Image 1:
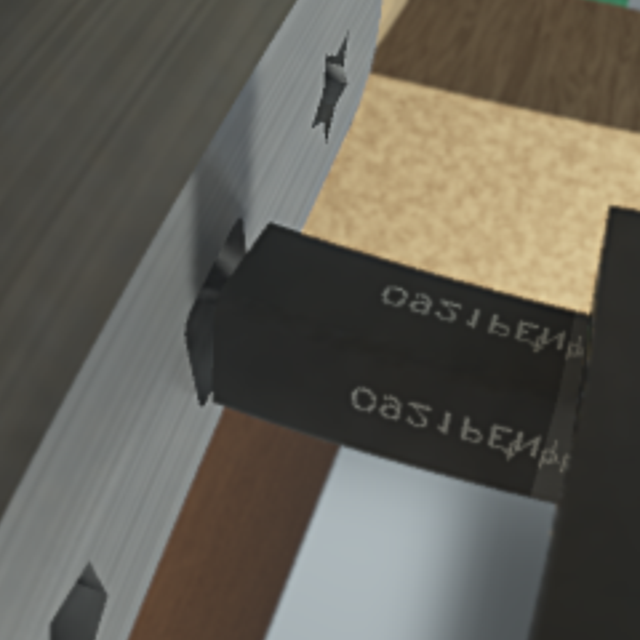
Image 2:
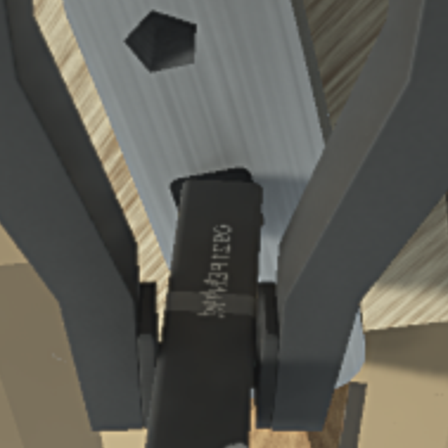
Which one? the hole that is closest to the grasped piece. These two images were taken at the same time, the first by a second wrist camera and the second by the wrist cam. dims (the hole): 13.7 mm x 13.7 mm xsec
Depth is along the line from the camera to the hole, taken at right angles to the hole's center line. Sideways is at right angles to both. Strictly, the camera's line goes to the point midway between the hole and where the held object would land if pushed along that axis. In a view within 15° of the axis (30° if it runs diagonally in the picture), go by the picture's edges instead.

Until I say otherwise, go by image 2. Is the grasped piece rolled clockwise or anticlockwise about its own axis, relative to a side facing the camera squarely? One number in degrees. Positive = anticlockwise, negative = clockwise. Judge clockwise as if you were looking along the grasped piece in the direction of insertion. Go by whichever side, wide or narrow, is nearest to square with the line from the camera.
3
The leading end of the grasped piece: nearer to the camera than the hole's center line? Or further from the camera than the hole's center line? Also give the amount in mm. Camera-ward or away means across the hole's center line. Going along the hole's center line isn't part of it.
further, 0.1 mm
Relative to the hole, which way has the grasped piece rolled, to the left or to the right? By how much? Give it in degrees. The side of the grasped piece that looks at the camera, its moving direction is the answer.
right, 15 deg
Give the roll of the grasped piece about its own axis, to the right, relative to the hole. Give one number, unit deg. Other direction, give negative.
15
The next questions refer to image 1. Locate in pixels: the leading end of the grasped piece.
(241, 312)
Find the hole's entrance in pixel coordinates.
(220, 313)
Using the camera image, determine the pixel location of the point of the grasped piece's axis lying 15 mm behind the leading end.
(405, 364)
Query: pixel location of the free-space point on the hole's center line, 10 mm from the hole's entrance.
(327, 344)
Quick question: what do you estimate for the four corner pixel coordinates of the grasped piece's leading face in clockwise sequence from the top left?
(272, 215), (262, 325), (211, 410), (216, 296)
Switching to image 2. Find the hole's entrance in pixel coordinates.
(217, 204)
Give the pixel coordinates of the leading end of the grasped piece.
(222, 212)
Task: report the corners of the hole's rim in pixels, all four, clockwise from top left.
(166, 180), (248, 165), (266, 228), (188, 241)
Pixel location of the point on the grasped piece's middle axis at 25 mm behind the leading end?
(212, 312)
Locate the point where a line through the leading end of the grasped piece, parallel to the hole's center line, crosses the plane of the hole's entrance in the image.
(222, 205)
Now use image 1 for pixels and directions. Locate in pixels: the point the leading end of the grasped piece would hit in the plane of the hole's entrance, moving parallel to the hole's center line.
(221, 305)
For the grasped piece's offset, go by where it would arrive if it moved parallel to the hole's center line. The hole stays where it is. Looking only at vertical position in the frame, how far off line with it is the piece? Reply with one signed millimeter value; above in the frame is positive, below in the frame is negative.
+0.7 mm
